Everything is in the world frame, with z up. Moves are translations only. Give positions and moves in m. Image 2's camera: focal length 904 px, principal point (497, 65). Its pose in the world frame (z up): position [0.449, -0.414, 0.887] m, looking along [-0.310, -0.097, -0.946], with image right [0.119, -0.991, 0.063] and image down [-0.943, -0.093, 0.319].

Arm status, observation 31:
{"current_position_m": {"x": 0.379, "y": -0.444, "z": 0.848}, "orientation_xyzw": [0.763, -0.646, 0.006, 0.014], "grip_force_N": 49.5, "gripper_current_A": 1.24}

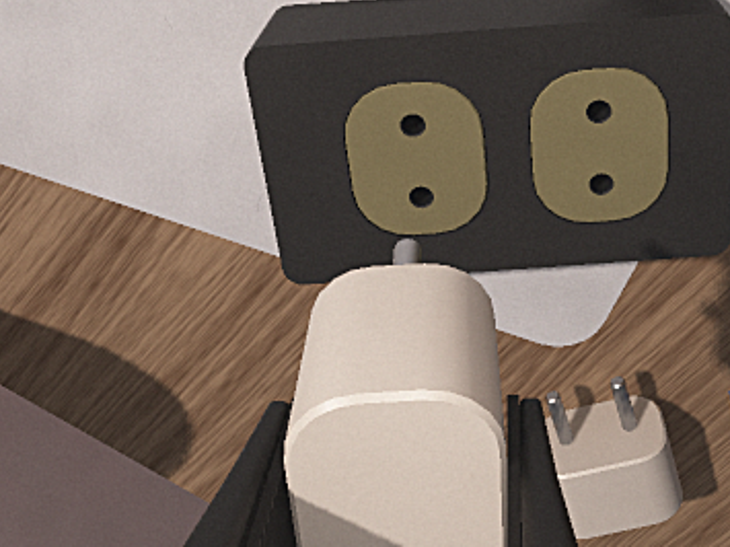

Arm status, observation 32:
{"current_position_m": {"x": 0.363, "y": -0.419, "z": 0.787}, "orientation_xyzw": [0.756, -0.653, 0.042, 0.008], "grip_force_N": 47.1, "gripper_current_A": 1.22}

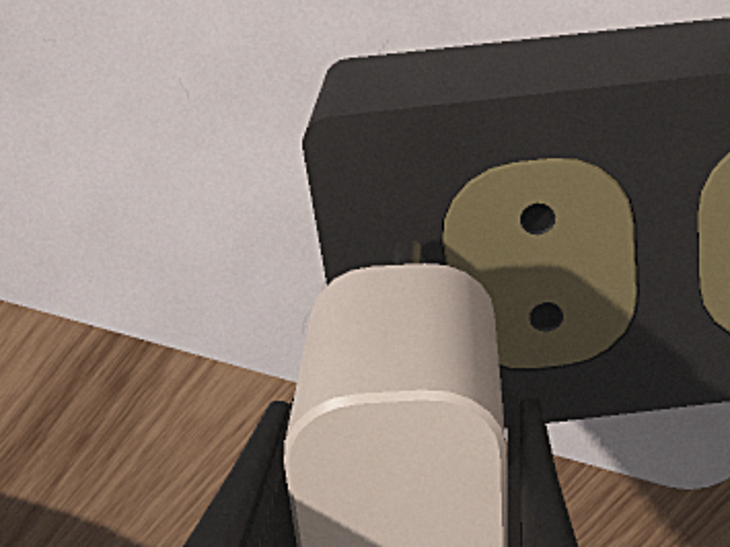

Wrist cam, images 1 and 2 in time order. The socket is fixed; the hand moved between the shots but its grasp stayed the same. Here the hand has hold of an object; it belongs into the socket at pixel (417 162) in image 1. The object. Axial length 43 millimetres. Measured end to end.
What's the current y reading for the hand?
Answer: -0.419 m

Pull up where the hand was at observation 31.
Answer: {"x": 0.379, "y": -0.444, "z": 0.848}

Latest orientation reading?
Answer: [0.756, -0.653, 0.042, 0.008]
